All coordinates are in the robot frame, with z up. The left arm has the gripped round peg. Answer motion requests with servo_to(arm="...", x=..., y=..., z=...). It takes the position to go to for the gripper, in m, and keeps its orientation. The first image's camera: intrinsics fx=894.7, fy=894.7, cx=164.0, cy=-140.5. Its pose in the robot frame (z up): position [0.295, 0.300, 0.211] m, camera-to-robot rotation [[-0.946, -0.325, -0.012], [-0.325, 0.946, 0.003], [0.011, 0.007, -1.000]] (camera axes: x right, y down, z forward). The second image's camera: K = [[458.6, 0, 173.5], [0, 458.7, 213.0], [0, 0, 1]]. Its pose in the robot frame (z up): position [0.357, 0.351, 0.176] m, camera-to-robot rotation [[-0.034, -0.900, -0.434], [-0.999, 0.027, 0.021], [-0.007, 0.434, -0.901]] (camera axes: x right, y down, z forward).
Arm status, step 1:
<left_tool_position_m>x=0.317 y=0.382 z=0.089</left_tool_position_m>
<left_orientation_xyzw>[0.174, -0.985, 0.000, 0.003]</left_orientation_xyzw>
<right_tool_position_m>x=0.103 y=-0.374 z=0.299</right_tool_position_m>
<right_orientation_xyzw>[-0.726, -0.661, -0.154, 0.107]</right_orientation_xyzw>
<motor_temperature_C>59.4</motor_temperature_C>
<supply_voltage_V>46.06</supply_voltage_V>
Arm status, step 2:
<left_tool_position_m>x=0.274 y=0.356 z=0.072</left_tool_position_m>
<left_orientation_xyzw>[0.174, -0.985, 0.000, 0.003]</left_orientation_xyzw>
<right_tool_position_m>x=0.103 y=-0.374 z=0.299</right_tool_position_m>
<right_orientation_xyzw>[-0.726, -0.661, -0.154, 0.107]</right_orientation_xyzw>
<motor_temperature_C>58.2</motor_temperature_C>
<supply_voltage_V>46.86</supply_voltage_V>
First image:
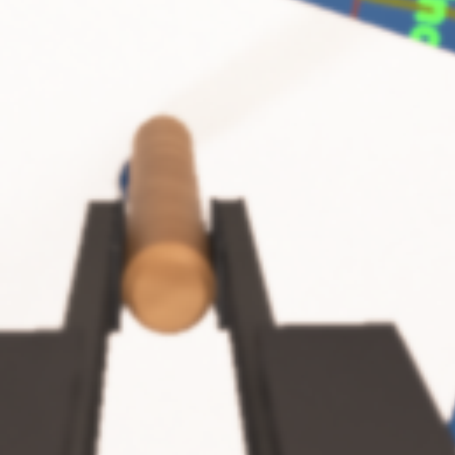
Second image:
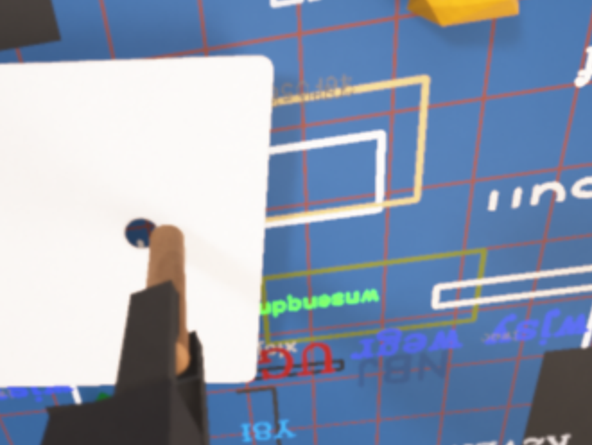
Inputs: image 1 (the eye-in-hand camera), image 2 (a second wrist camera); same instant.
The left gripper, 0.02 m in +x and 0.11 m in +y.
servo_to(arm="left", x=0.294, y=0.466, z=0.072)
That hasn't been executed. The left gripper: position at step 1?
x=0.317 y=0.382 z=0.089
